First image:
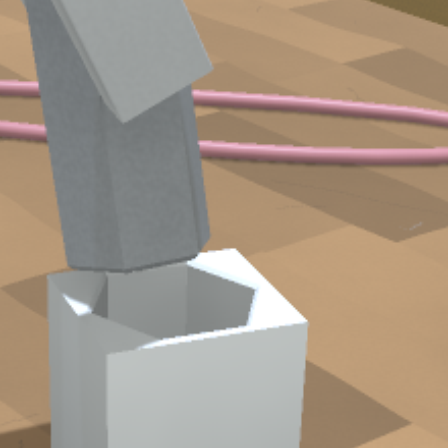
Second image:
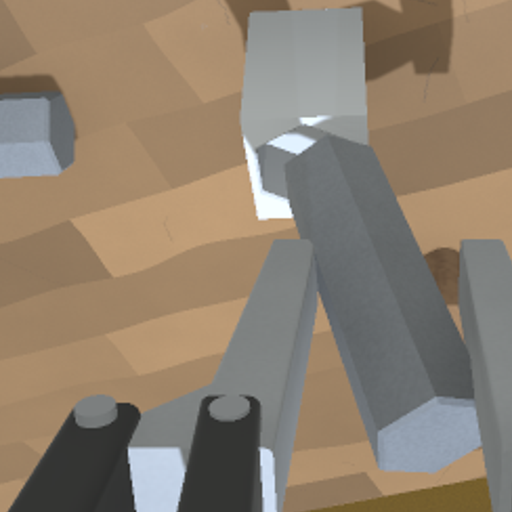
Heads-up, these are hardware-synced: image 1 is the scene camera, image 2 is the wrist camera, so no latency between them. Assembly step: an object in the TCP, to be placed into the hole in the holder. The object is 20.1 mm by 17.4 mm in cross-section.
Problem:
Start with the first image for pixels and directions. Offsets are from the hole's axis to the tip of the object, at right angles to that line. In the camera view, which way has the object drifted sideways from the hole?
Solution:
To the left
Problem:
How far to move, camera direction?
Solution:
2.6 mm toward the camera.
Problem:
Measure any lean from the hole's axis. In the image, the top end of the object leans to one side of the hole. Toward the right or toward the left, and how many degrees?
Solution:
Toward the left, 9°
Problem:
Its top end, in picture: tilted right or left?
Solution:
left
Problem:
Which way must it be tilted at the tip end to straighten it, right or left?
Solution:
left
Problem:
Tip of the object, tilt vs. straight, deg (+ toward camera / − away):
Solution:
12°
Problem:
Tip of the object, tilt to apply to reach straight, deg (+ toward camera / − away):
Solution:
-12°
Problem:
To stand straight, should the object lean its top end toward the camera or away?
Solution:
toward
